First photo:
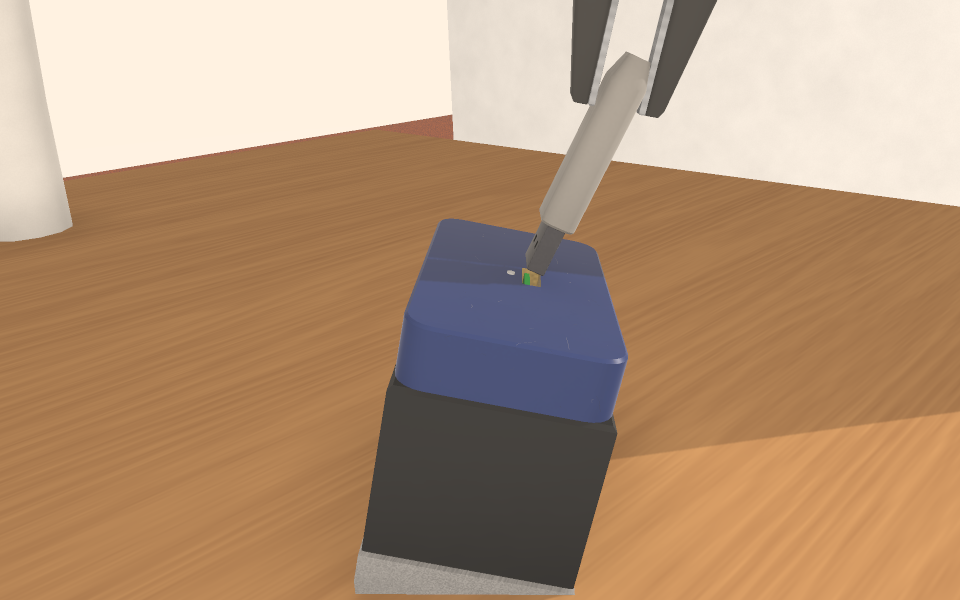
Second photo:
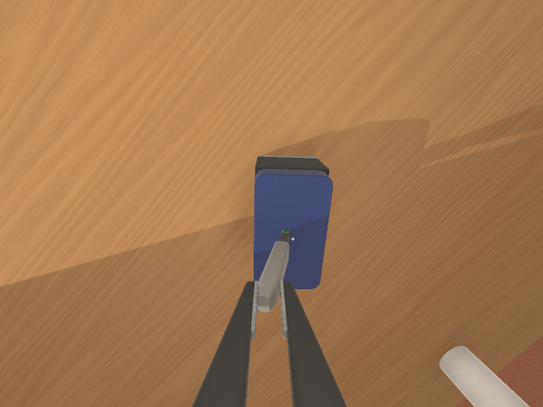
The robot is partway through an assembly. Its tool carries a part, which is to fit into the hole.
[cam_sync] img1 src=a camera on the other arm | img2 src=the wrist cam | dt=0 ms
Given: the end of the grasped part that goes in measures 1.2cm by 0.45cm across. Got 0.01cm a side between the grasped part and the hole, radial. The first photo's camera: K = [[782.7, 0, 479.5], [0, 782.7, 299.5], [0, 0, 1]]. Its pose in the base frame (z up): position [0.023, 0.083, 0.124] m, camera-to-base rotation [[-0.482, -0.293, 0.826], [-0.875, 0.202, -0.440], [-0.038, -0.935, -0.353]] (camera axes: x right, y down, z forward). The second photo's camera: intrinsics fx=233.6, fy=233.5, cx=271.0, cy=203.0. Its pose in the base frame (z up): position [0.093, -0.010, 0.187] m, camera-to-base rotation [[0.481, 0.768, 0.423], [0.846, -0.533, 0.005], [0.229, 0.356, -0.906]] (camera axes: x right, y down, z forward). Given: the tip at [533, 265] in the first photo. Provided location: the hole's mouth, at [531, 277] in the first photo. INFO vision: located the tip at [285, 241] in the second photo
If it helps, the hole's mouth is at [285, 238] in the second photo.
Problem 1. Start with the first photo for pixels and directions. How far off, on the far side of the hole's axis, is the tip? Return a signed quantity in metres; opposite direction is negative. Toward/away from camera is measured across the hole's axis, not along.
0.0000

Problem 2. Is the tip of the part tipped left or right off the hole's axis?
Left
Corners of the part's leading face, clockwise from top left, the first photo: [524, 254], [540, 261], [543, 276], [526, 269]
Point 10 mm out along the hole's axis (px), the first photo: [539, 239]
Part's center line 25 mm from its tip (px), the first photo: [579, 173]
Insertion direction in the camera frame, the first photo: [-0.18, 0.92, 0.36]
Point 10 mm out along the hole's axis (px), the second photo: [286, 246]
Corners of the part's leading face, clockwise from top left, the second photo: [282, 232], [289, 233], [288, 249], [281, 248]
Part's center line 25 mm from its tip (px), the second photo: [277, 264]
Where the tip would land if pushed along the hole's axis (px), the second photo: [285, 238]
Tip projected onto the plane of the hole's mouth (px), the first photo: [531, 277]
